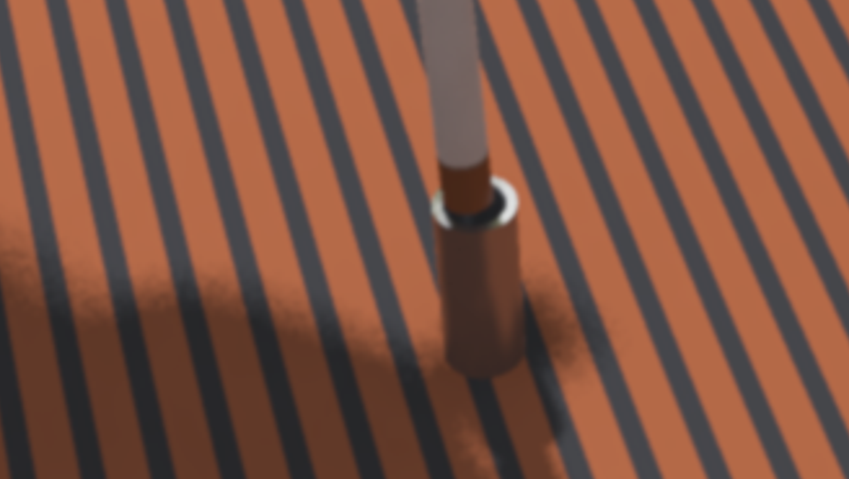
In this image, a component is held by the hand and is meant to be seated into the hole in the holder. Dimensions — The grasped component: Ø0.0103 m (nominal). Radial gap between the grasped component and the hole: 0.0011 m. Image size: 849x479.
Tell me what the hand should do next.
Move the component 1 mm to the right and 1 mm away from the viewer. Then guide it straight in.

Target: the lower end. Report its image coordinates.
(468, 200)

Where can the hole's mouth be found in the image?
(474, 203)

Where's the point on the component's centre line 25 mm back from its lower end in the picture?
(457, 104)

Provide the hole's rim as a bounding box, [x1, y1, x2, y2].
[442, 181, 505, 224]

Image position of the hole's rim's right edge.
(505, 200)

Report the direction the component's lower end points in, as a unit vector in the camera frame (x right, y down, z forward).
[0.00, 0.76, 0.66]

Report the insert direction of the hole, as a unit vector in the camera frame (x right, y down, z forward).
[-0.03, 0.75, 0.66]

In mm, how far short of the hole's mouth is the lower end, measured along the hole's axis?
2 mm

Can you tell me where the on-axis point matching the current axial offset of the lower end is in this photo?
(473, 195)

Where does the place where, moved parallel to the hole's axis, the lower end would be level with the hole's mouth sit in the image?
(468, 207)

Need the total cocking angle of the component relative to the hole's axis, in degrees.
2°
